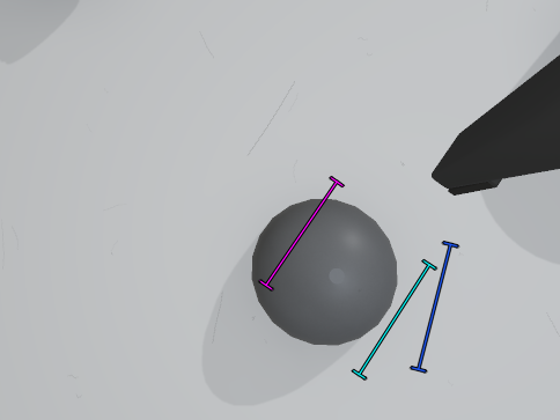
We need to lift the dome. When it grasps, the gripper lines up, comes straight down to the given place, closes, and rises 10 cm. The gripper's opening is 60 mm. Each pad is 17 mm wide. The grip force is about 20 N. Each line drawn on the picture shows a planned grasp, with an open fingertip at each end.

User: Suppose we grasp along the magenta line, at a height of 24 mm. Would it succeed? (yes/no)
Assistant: no
